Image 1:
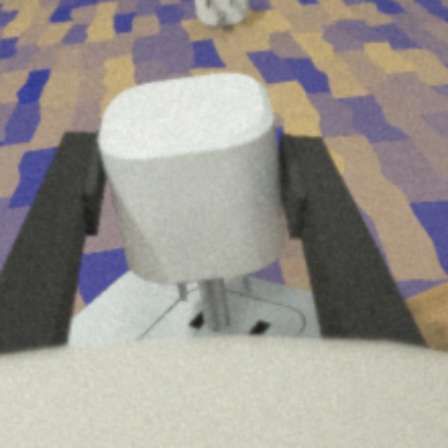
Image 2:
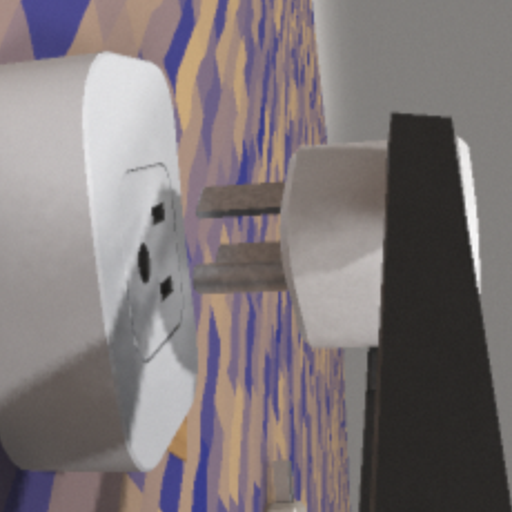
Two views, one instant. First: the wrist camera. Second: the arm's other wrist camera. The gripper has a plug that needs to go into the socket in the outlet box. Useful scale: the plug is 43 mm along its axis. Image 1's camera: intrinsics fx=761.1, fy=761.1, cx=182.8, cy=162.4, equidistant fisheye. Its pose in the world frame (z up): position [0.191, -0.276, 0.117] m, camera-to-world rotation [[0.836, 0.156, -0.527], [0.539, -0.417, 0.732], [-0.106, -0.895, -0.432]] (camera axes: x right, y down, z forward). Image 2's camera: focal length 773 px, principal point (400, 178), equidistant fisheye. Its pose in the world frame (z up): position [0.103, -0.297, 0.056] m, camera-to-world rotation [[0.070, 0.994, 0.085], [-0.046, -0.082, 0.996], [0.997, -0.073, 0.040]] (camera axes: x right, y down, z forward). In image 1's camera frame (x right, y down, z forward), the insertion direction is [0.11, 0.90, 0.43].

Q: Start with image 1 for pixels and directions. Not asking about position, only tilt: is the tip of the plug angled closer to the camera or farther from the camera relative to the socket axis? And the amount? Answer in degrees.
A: Farther, 4°
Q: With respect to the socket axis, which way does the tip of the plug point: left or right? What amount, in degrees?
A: Right, 3°
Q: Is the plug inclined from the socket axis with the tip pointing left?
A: No
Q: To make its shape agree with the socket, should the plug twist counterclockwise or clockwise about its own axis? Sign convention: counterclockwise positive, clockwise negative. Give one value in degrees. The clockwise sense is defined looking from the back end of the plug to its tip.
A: -33
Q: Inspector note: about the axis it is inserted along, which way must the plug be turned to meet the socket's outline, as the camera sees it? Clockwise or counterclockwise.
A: clockwise
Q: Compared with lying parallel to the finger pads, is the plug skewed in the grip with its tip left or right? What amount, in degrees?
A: Right, 10°
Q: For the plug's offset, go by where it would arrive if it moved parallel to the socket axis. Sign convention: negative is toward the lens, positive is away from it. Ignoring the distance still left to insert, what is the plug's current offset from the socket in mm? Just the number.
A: 0.8
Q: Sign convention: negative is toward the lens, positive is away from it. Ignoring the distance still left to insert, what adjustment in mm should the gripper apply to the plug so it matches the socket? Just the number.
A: -0.8
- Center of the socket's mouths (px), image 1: (216, 339)
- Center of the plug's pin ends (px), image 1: (216, 305)
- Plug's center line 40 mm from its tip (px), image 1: (187, 123)
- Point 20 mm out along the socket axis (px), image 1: (207, 256)
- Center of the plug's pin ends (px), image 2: (202, 253)
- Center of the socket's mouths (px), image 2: (154, 256)
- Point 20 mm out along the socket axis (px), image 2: (275, 249)
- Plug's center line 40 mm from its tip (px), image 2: (452, 239)
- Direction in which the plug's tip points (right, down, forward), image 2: [-1.00, 0.07, 0.04]
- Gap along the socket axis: 7.9 mm
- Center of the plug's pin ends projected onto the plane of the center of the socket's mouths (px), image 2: (156, 256)
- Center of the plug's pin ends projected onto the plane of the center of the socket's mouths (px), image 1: (219, 336)
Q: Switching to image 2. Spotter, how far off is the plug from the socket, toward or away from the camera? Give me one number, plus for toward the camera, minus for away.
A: -1.1 mm
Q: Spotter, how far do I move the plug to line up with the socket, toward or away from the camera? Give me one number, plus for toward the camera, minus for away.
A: +1.1 mm
